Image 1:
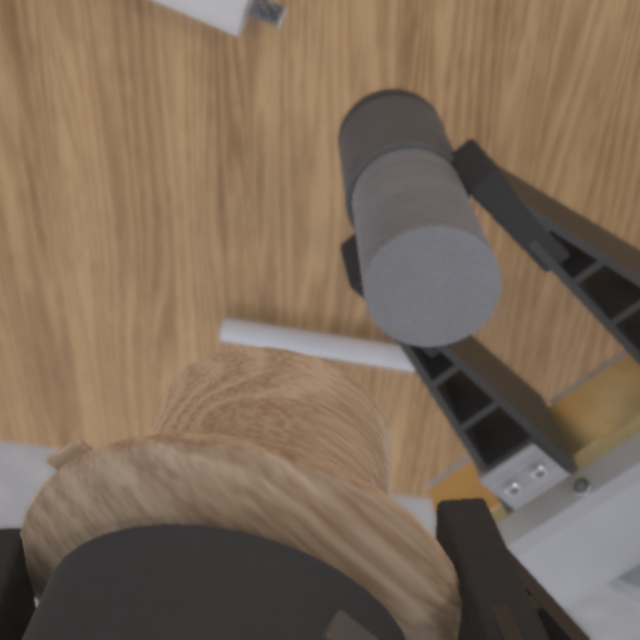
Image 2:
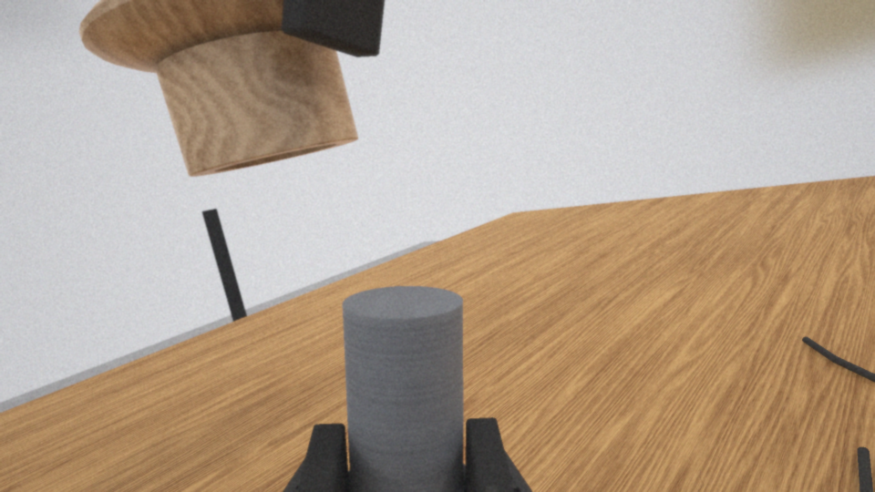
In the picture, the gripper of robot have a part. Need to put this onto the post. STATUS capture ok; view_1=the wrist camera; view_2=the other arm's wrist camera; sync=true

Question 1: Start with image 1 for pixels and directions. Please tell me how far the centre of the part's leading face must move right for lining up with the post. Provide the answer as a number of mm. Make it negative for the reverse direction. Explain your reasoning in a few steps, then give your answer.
Leading end at (275, 434), post at (432, 288)
Gap along the axis ≈ 29.6 mm
Pushed straight on, it lands at (280, 333)
Its miss has a component of 156.0 px left
Scale that way ≈ 5.45 px/mm
Offset = 156.0 / 5.45 = 28.6 mm
Final answer: +28.6
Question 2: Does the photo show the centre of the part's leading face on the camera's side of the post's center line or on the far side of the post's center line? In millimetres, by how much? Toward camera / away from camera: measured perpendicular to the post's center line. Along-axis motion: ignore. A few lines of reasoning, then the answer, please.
Image 1: leading end at (275, 434), post at (432, 288)
Image 2: leading end at (277, 157), post at (403, 300)
Let g be the gap along the axis, d the offset away from image 1's camera, and s the offset to the right in image 1
s ≈ -28.7 mm
In image 1 it looks 15.6 mm out along the axis: 0.5 g + 0.85 d + 0.16 s = 15.6
In image 2 it looks 31.8 mm out along the axis: 0.96 g - 0.22 d - 0.16 s = 31.8
Solving: g = 29.8 mm, d = 6.2 mm
Final answer: Far side, 6.2 mm
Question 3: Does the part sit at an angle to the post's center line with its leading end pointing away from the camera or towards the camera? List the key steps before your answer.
Leading end at (275, 434)
30 mm back along its center line: (233, 609)
If it were straight, that would be at (269, 588)
The difference has a component of 21.9 px away from the camera
At about 5.82 px/mm, that's 21.9 / 5.82 = 3.8 mm
Its rear end leans asin(3.8 / 30) = 7° that way, so its leading end points towards the camera
Final answer: Towards
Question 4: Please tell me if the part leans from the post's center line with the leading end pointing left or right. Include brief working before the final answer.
Leading end at (275, 434)
30 mm back along its center line: (233, 609)
If it were straight, that would be at (269, 588)
The difference has a component of 40.5 px left
At about 7.91 px/mm, that's 40.5 / 7.91 = 5.1 mm
Its rear end leans asin(5.1 / 30) = 10° that way, so its leading end points right
Final answer: Right
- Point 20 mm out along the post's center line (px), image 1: (449, 348)
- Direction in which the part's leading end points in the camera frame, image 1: [0.16, -0.55, 0.82]
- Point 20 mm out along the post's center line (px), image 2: (400, 204)
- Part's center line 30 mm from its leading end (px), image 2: (237, 15)
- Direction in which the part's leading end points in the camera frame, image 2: [0.22, 0.96, 0.18]
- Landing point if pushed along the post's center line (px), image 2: (285, 289)
